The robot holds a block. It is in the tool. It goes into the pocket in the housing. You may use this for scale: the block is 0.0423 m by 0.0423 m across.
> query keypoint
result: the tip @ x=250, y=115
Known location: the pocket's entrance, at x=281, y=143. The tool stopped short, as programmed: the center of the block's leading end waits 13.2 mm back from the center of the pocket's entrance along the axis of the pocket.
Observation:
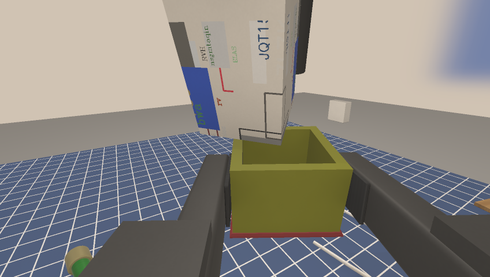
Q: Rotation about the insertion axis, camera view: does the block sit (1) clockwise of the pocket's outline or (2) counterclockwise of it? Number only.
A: 1
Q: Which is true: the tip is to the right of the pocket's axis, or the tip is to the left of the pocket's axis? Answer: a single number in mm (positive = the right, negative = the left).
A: -17.6
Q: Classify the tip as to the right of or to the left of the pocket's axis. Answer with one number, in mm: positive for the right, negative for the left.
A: -17.6
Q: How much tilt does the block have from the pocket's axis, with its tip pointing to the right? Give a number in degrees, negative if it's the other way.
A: 3
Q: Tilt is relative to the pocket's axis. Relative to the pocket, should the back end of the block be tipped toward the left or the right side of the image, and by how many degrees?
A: Toward the right side, 3 degrees
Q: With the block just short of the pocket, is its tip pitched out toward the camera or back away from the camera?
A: Back away from the camera
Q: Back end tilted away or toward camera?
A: toward
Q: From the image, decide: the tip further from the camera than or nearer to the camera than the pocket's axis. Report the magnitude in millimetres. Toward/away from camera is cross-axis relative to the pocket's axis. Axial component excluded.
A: 8.2 mm further
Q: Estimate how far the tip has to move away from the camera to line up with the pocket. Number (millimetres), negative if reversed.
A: -8.2
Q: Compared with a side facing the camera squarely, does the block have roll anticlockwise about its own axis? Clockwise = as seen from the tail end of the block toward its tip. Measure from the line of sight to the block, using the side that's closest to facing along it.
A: No
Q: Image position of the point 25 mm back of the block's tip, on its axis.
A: x=247, y=73
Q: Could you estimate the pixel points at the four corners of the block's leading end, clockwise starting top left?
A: x=229, y=94, x=293, y=99, x=280, y=145, x=200, y=134
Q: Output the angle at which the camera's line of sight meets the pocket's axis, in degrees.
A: 65
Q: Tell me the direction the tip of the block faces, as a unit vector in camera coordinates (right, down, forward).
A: [0.08, 0.76, 0.65]
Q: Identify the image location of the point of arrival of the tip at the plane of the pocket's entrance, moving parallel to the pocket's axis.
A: x=250, y=137
